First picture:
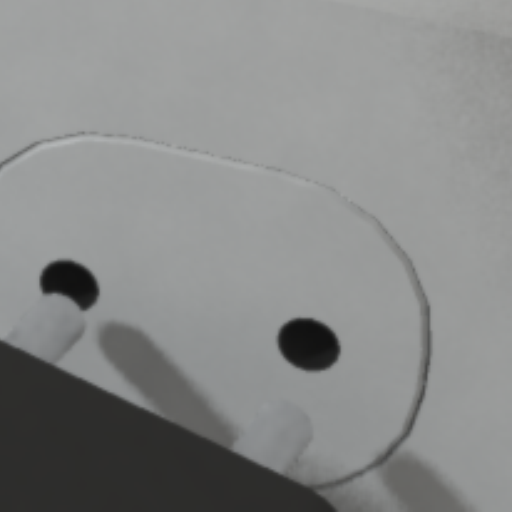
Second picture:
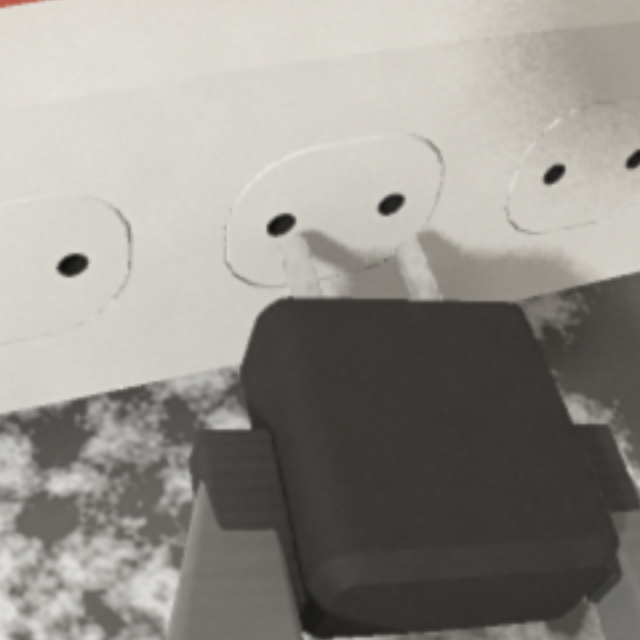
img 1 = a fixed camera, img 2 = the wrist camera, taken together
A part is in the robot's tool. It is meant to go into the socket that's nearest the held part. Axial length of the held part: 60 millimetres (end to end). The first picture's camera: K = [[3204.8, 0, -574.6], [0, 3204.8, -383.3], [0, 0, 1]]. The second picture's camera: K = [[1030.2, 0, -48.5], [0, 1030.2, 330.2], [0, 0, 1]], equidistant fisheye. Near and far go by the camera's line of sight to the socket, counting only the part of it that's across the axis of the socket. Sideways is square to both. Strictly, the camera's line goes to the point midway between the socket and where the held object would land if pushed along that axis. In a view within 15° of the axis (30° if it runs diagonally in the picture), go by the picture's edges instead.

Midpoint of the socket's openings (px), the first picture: (187, 315)
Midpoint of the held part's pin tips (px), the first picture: (172, 368)
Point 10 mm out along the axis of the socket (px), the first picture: (160, 383)
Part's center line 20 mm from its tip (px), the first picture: (72, 488)
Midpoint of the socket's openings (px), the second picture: (337, 214)
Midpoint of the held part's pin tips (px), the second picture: (350, 246)
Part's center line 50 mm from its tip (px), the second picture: (445, 531)
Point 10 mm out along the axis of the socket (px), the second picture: (364, 261)
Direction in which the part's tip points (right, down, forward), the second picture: [0.01, -0.73, 0.68]
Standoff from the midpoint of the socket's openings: 5.2 mm
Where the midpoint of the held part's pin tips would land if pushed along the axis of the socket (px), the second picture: (336, 222)
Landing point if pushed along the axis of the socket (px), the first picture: (186, 333)

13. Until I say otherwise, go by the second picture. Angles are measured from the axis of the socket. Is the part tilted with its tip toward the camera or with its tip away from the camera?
It's tilted 8° with its tip away from the camera.

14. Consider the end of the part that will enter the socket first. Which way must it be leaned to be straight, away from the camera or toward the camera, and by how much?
Toward the camera, 8°

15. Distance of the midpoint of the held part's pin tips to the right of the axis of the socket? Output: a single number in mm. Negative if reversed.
-0.7

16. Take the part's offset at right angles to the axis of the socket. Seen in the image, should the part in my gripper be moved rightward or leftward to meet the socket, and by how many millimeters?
Rightward, 0.7 mm

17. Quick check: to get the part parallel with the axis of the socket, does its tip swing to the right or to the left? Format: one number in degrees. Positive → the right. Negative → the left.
-7

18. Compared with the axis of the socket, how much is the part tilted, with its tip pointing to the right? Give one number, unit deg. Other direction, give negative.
7

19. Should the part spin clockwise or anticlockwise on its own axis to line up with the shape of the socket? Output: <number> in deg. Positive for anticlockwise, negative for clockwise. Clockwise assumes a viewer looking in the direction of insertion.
7

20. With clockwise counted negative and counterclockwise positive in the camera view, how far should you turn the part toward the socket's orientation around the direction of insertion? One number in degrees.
+7°

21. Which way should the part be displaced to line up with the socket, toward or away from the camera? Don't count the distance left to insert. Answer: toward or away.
toward

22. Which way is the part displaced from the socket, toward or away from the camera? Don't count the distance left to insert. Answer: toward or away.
away

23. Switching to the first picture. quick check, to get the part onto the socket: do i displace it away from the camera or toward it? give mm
toward the camera, 1.6 mm

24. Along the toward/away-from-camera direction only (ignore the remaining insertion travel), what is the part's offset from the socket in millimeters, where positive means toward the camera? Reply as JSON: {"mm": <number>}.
{"mm": -1.6}

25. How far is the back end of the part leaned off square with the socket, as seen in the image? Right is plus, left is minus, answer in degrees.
-10°
